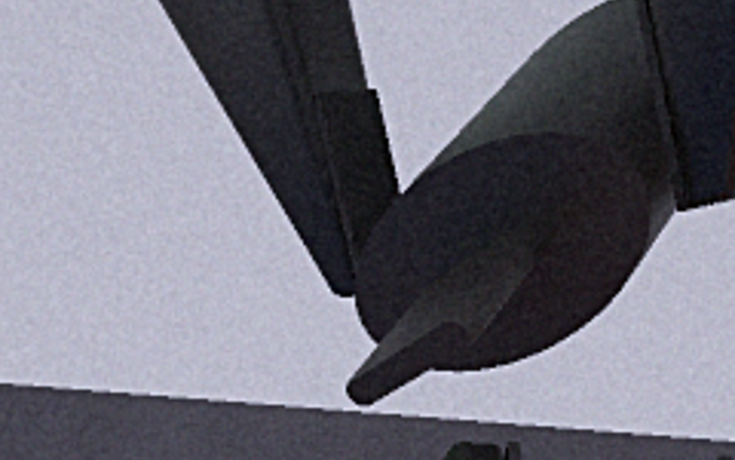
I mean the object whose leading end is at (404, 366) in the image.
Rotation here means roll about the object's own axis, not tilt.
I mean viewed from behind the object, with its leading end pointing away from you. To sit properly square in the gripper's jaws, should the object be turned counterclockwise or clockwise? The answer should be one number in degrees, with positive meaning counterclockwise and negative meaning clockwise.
+16
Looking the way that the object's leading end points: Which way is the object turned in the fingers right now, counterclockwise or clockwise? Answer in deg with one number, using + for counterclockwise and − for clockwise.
-16
